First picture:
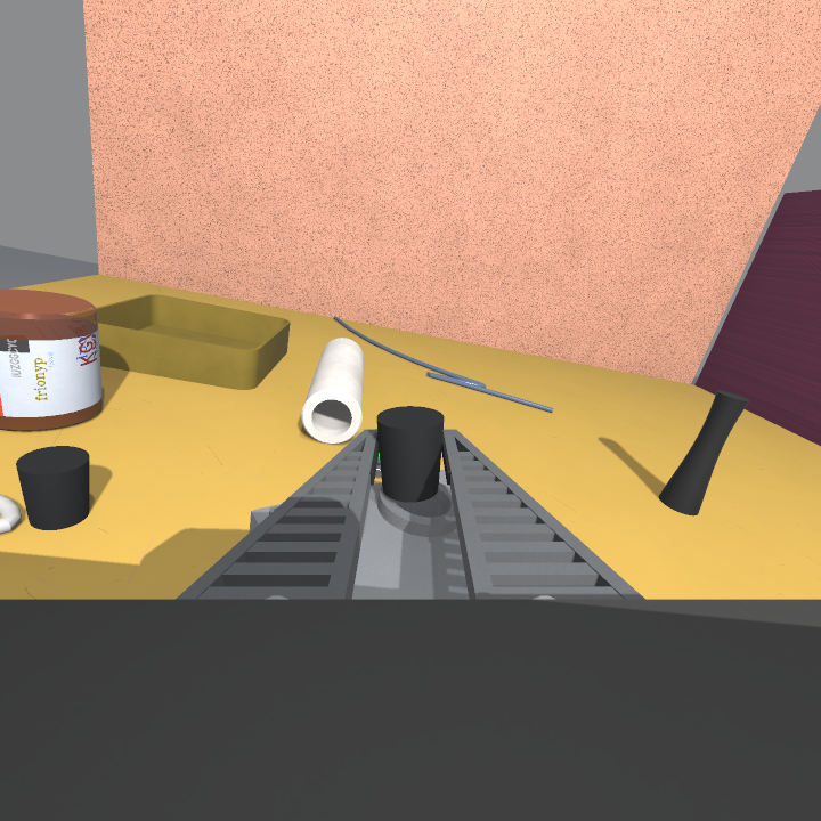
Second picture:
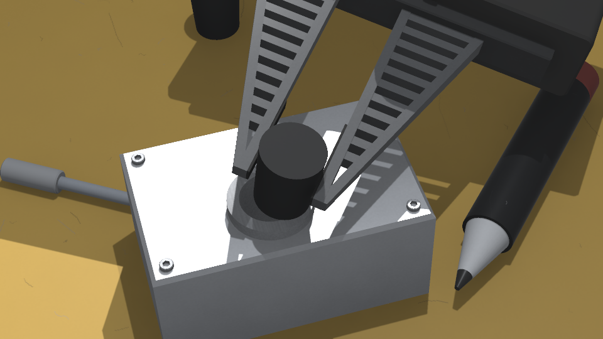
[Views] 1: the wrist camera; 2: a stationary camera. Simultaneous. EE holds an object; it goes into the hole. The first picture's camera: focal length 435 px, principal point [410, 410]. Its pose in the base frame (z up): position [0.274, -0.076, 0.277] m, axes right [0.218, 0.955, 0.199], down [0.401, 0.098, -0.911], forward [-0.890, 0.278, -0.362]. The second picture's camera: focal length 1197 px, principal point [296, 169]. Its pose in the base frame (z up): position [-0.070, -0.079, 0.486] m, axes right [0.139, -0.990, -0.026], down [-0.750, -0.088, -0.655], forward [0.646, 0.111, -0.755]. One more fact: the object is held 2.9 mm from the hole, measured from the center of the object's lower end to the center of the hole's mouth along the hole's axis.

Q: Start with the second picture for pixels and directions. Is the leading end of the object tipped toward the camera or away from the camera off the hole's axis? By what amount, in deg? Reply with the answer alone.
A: away, 7°

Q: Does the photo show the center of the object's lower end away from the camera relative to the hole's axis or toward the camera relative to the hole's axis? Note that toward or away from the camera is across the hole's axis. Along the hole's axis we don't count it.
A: toward

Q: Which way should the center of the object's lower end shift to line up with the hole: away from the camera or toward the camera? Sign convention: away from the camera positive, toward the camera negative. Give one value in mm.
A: 2.1

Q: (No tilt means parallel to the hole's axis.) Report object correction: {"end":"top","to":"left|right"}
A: {"end":"top","to":"left"}

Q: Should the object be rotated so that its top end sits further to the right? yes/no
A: no

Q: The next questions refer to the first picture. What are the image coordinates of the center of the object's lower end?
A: [410, 487]

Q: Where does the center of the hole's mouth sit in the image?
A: [421, 498]

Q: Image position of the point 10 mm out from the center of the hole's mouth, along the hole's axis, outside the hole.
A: [428, 471]

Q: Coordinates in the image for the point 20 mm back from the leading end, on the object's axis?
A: [410, 429]

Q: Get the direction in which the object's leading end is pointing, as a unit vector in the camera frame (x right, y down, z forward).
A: [0.00, 0.94, 0.33]

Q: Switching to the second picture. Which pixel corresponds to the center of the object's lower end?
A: [282, 195]

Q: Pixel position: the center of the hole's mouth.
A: [270, 196]

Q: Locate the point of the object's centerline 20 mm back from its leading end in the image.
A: [291, 158]

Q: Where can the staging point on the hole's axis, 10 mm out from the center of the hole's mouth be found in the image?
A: [268, 175]

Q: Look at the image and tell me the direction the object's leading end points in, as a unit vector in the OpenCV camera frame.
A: [-0.15, 0.56, 0.81]

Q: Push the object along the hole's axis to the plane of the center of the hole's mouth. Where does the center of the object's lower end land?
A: [282, 201]

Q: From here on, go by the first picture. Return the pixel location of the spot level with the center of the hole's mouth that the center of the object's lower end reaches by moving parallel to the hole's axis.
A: [408, 495]

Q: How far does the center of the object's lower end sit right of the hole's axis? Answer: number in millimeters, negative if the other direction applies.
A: -4.2

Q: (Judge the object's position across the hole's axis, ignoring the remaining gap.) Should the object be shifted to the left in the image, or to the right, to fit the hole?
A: It should be shifted to the right.

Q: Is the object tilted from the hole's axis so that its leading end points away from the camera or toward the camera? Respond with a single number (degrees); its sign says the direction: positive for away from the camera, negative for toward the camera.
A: -1

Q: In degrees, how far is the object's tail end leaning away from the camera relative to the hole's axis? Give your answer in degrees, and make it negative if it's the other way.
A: 1
